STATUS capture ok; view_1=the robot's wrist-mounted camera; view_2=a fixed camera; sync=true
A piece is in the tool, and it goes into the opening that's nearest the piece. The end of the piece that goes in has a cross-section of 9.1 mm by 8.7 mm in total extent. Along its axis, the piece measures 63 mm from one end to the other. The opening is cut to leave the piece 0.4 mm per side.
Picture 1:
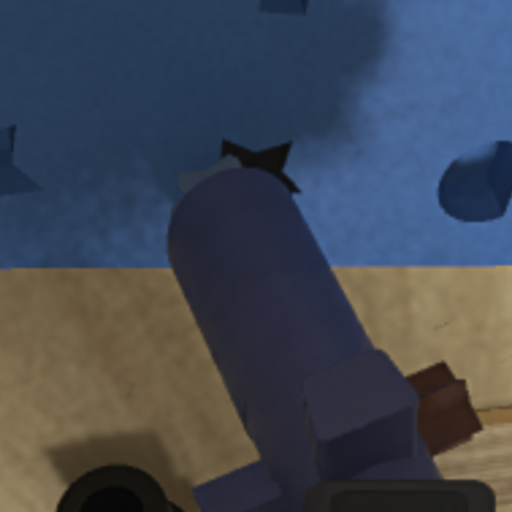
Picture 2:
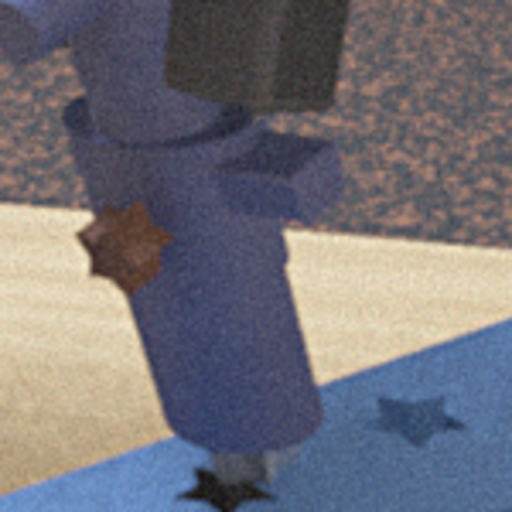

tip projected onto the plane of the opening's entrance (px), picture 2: (258, 476)
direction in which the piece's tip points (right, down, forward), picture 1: [-0.44, -0.77, 0.46]
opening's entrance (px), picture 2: (225, 489)
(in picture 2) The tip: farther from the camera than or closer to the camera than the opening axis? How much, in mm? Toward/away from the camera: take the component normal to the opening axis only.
farther, 2.5 mm
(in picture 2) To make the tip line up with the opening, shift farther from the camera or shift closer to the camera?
closer
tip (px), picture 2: (258, 466)
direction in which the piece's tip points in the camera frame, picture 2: [0.15, 0.73, 0.67]
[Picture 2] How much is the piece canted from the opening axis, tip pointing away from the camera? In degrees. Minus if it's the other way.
+4
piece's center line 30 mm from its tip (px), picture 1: (340, 450)
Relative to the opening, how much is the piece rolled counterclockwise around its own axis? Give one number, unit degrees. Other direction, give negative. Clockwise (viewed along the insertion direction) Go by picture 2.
+17
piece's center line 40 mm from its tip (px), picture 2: (152, 101)
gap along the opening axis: 1.3 mm
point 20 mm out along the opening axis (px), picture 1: (290, 336)
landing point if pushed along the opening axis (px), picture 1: (206, 177)
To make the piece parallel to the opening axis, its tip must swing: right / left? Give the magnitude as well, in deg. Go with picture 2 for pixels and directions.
left, 13 degrees
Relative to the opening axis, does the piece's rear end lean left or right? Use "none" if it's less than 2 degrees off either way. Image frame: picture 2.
left
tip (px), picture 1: (208, 186)
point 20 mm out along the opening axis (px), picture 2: (221, 308)
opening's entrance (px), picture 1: (250, 177)
